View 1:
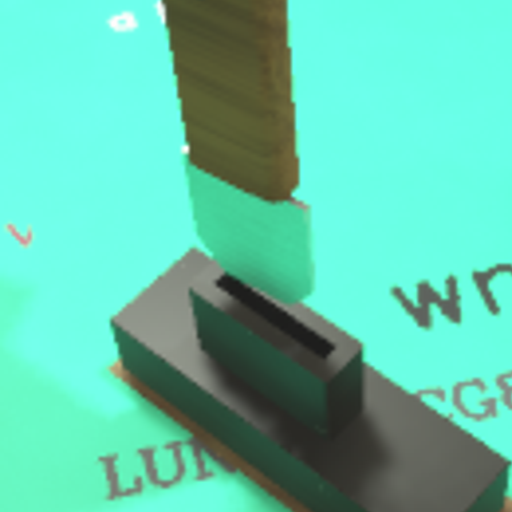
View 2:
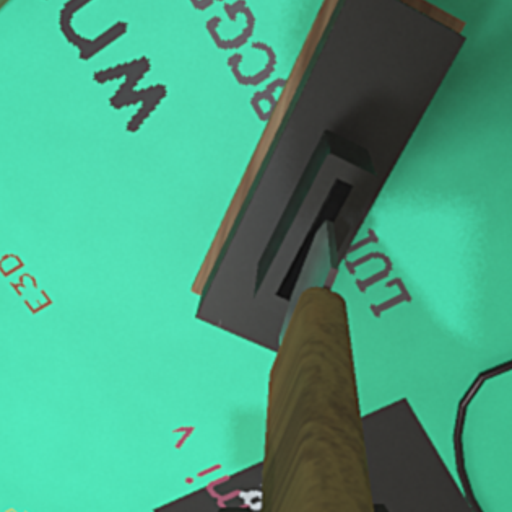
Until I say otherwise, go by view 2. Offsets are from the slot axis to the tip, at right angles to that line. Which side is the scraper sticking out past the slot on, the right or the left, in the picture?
left
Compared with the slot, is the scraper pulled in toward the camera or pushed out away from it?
Pushed out
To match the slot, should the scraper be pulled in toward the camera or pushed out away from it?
Pulled in
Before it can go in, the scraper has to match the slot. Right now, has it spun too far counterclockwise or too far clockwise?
counterclockwise
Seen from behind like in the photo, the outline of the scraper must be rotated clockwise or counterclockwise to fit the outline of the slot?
clockwise
